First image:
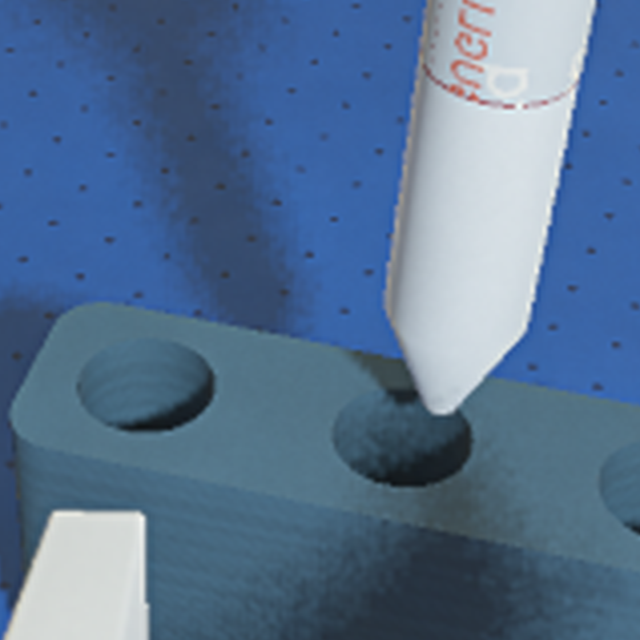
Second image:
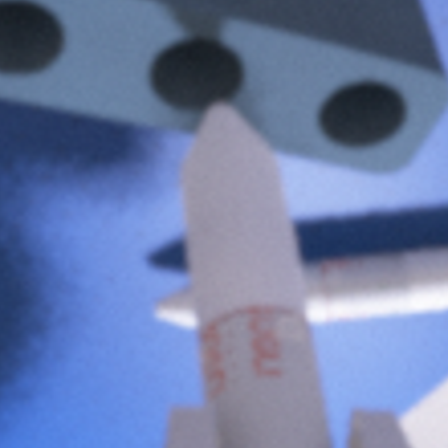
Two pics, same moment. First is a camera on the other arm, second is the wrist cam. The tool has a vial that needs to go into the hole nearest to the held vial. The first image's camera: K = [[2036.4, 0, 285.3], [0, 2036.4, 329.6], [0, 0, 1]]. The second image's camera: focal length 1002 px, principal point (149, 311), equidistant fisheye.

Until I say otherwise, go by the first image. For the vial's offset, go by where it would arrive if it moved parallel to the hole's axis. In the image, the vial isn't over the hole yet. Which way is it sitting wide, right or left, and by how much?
Right, 5 mm
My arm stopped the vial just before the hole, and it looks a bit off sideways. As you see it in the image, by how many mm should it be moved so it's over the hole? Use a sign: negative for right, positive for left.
+5 mm
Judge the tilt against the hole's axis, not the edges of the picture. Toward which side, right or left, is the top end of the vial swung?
right
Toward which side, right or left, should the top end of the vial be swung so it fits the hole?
left
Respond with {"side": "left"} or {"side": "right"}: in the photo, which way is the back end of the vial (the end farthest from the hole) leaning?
{"side": "right"}
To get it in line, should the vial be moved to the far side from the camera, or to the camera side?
To the far side from the camera, 2 mm.
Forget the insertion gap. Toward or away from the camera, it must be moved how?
Away from the camera
